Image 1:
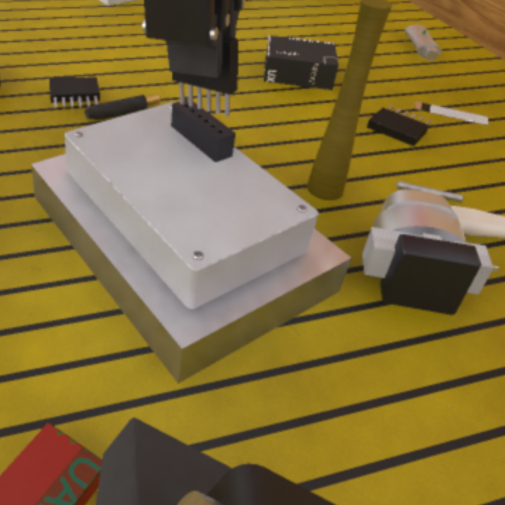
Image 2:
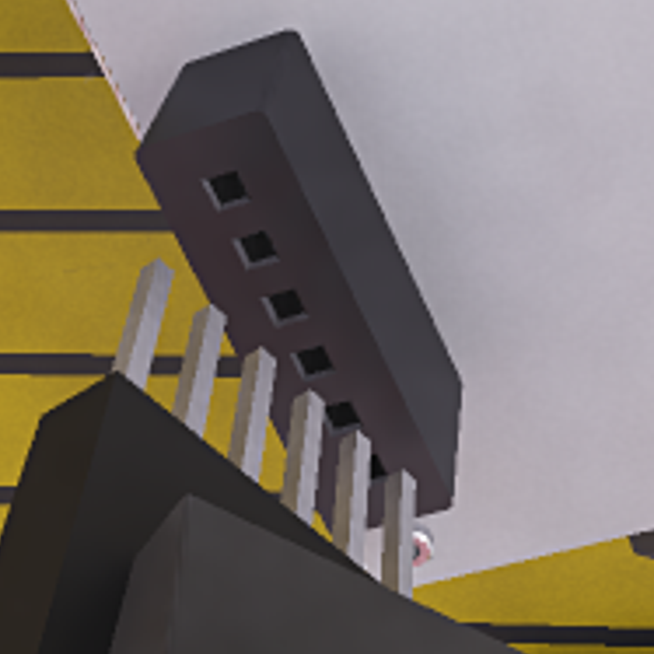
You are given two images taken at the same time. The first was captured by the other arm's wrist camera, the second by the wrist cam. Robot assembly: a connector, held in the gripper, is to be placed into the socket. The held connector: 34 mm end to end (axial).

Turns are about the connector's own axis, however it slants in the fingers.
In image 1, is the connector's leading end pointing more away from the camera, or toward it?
Away
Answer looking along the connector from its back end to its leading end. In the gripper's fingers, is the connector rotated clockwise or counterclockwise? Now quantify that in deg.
Clockwise, 18°
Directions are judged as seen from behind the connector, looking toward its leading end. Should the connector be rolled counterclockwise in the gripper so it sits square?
Yes
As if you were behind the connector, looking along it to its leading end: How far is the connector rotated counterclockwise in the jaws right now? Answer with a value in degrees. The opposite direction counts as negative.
-18
